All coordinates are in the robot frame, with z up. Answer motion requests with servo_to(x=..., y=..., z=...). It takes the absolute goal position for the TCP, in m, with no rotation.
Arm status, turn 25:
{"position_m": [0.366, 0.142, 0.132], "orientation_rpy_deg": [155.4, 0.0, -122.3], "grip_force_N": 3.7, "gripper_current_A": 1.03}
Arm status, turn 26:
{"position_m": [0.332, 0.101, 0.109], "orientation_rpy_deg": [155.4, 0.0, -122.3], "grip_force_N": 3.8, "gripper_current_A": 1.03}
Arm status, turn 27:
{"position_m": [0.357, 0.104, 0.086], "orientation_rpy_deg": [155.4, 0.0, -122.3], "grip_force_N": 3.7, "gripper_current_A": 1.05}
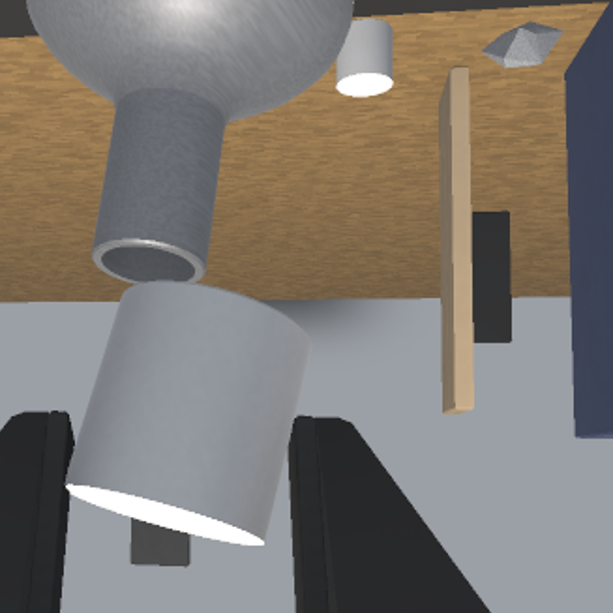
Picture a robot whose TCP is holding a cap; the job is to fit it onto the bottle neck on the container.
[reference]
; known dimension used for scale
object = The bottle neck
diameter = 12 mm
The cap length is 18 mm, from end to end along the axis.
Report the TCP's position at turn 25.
[0.366, 0.142, 0.132]
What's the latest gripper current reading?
1.05 A
